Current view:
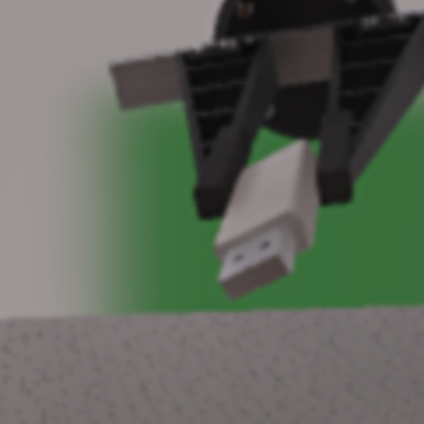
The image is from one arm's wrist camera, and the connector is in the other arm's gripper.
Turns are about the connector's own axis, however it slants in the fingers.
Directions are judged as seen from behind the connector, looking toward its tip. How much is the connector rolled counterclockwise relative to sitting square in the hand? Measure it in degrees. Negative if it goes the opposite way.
-20
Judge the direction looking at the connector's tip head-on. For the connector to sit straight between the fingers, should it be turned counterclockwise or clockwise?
clockwise
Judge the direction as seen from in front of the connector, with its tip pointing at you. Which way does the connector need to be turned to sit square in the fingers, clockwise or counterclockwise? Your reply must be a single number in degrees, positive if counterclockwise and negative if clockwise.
-20
